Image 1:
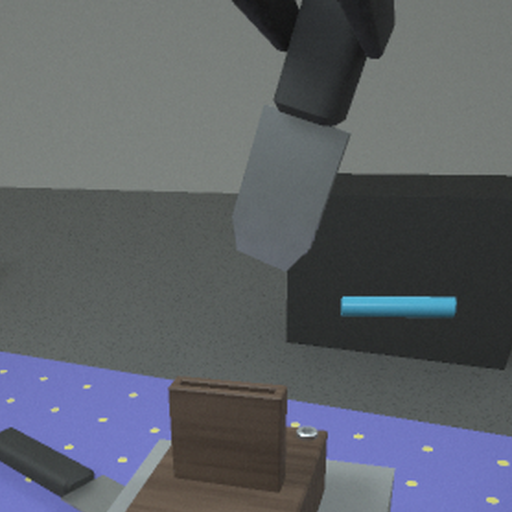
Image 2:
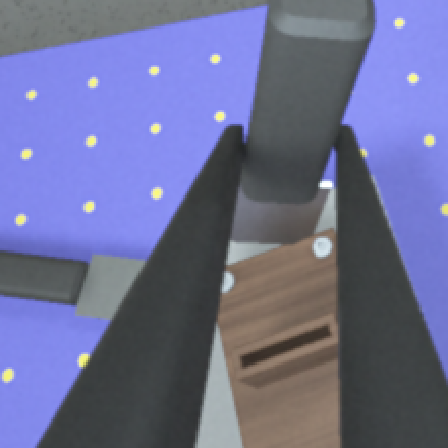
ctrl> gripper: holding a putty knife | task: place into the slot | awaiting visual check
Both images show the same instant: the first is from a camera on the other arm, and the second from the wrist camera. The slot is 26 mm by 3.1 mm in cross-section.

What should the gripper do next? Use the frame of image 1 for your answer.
Tilt the putty knife's tail end 17° to the left, pivoting on its tip. Roll it 17° anticlockwise, as seen from its tail end. Shift the putty knife 9.6 mm to the left and 18.9 mm toward the viewer. Then slide it straight in.
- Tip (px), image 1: [261, 260]
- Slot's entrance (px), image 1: [226, 386]
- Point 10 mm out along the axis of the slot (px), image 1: [225, 351]
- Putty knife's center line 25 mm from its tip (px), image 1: [291, 165]
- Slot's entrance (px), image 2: [285, 345]
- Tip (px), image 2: [263, 242]
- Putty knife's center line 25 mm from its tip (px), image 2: [273, 203]
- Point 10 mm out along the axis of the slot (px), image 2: [279, 340]
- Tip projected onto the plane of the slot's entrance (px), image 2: [280, 266]
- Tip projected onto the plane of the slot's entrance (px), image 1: [261, 357]
